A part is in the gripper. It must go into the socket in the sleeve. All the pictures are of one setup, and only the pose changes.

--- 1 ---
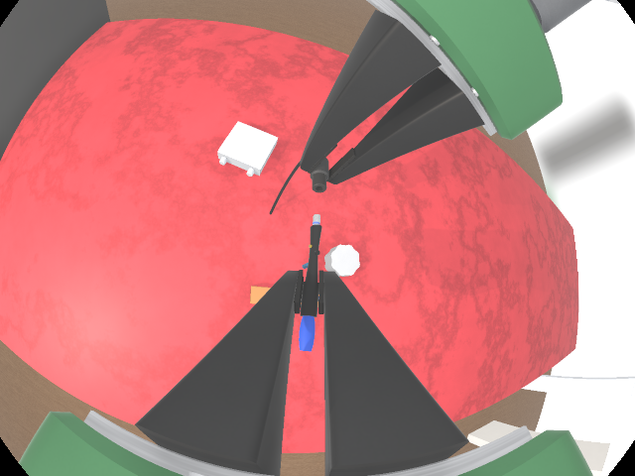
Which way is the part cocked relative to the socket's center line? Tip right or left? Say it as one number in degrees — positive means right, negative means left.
3

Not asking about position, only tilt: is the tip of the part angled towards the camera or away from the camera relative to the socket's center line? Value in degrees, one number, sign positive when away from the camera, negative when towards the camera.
0

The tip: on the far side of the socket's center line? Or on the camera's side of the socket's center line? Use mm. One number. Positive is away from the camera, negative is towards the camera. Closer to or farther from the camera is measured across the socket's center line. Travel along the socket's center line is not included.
5
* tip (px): [317, 215]

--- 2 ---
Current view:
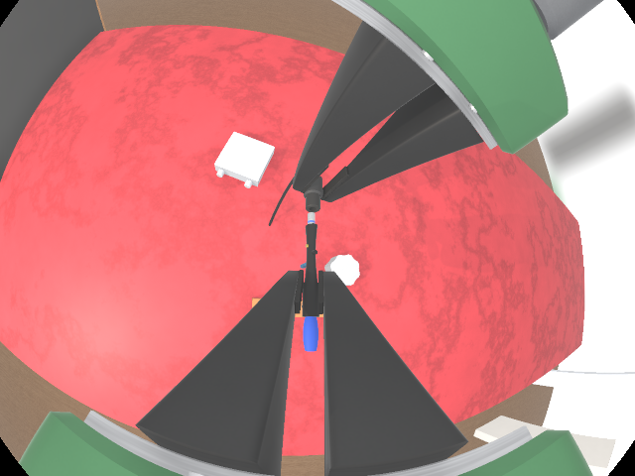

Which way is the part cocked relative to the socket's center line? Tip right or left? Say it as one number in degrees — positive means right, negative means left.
-1

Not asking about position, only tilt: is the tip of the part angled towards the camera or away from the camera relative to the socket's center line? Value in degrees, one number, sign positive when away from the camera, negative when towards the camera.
-2

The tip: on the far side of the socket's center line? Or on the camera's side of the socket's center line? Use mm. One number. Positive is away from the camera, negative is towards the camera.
-2
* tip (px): [311, 213]

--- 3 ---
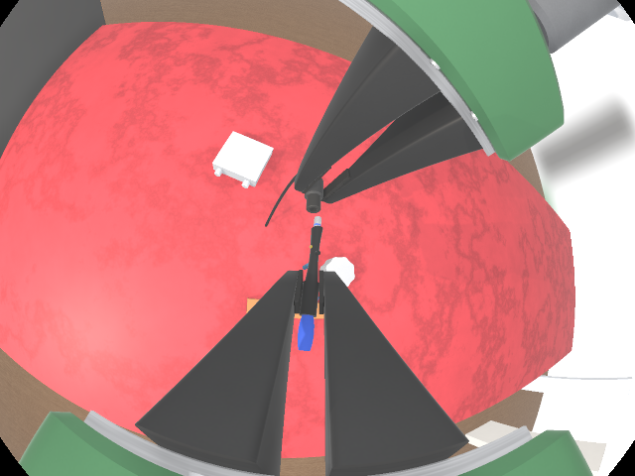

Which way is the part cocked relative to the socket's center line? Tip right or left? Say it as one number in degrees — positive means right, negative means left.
4

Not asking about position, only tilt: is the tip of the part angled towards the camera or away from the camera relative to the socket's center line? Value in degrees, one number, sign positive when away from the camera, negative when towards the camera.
4

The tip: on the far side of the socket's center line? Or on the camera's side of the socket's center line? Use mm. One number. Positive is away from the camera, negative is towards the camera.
1
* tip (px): [318, 218]

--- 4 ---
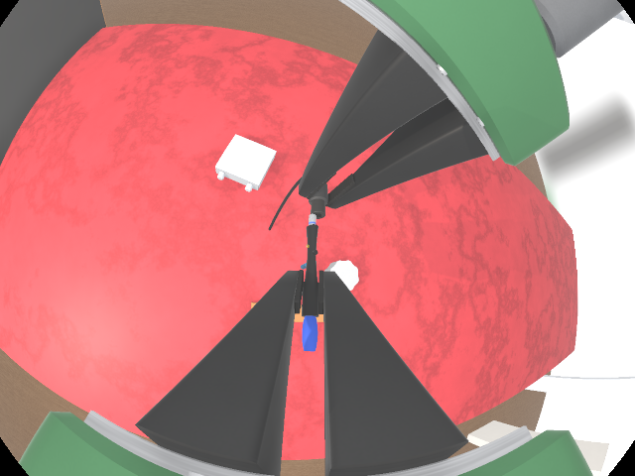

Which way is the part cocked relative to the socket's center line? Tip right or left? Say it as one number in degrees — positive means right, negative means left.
0

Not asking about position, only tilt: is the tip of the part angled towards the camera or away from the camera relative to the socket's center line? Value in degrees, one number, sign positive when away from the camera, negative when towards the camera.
0

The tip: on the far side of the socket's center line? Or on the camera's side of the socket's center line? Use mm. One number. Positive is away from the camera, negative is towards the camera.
-2
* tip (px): [312, 215]

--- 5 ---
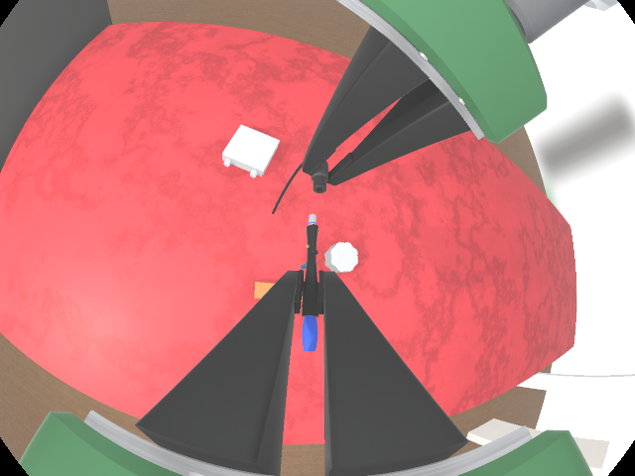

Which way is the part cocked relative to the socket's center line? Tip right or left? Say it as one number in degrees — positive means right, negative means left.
0

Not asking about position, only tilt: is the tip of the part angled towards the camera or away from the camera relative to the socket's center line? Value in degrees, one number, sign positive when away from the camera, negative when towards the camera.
0

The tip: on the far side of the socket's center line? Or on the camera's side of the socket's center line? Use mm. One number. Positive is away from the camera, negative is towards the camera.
-5
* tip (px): [312, 215]

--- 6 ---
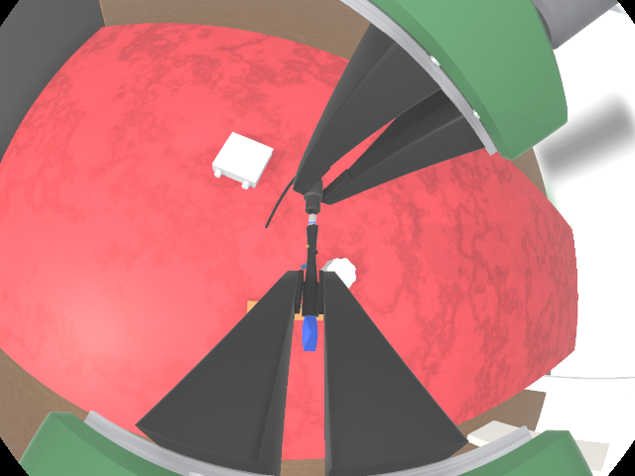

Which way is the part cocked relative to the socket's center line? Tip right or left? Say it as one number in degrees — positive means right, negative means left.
0

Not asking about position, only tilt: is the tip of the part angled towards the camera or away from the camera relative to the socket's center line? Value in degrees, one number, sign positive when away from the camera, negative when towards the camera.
0

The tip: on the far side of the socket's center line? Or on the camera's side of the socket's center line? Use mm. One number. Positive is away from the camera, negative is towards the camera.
0
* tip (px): [312, 215]

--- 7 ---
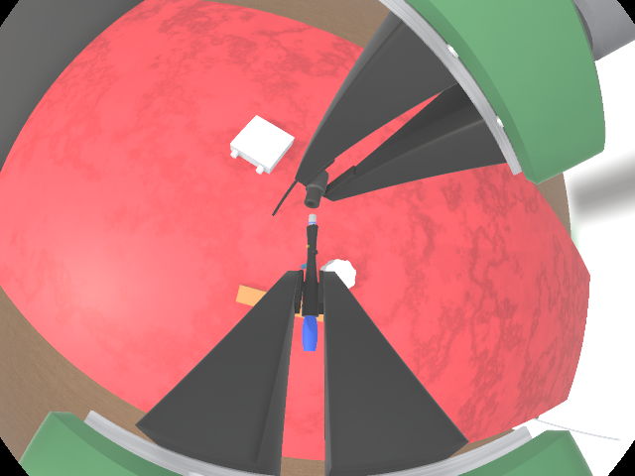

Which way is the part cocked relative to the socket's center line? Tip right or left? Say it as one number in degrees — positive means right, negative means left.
-11

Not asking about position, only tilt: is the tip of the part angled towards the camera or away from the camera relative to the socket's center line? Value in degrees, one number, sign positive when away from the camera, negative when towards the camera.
2

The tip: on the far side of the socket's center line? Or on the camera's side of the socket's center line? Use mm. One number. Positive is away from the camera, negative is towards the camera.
8
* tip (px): [312, 215]

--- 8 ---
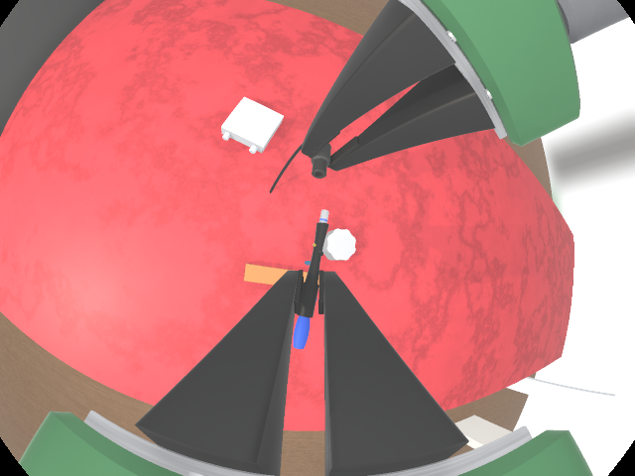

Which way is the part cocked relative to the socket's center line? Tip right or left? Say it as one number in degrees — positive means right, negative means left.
5

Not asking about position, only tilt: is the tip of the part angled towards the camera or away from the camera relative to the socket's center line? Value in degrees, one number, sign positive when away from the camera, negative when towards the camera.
-7

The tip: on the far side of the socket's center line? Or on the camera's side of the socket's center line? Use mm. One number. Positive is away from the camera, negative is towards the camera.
2
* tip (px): [325, 211]
